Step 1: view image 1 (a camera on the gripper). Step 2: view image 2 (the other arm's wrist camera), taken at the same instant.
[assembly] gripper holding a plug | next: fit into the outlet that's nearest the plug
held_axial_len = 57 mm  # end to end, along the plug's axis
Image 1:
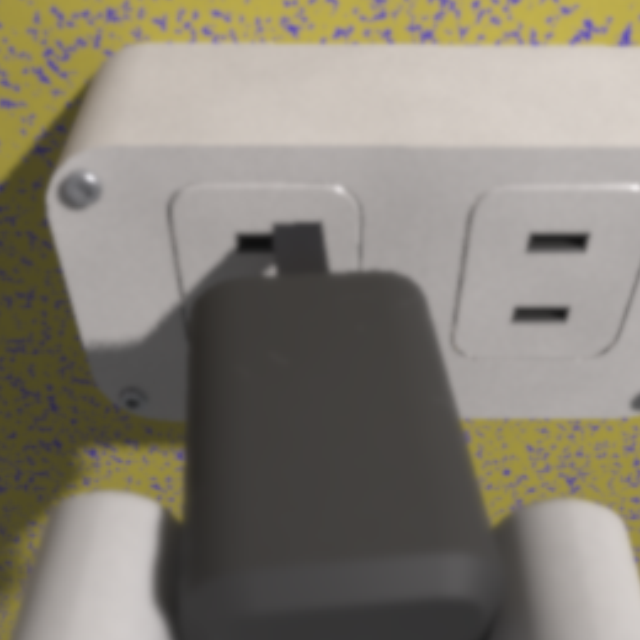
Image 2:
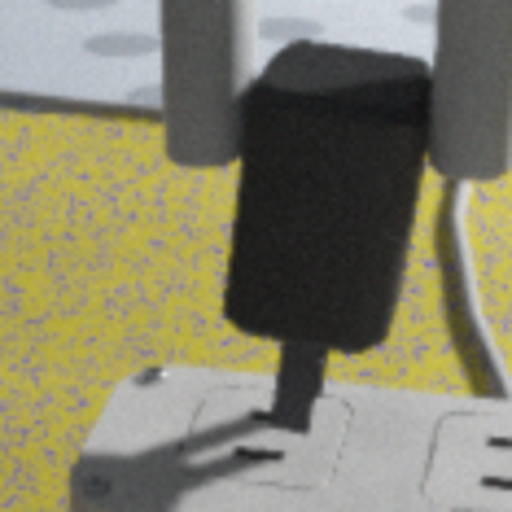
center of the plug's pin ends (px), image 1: [298, 265]
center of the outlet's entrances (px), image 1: [268, 280]
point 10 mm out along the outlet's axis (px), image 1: [265, 330]
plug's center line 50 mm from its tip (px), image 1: [337, 608]
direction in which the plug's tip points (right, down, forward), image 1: [-0.11, -0.69, 0.71]
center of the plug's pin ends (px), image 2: [295, 412]
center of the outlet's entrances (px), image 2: [265, 434]
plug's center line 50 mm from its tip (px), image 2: [342, 116]
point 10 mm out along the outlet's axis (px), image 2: [267, 379]
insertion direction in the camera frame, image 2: [0.03, 0.85, 0.52]
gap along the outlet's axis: 0.23 cm
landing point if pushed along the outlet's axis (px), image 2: [295, 424]
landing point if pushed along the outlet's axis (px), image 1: [298, 255]
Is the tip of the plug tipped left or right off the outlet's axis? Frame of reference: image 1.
left
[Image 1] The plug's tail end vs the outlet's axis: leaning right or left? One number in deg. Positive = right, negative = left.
5
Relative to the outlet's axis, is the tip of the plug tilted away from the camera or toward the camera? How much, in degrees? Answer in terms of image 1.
away, 1°
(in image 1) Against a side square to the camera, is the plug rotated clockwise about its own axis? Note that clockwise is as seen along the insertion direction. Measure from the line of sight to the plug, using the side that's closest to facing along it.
yes
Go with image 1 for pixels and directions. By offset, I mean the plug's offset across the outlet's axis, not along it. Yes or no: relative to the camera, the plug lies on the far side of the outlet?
No
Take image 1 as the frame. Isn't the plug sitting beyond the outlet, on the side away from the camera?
No
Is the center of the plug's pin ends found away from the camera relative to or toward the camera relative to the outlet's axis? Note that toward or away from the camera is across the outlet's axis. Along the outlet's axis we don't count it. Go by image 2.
away
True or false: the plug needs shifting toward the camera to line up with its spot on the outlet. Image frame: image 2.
True
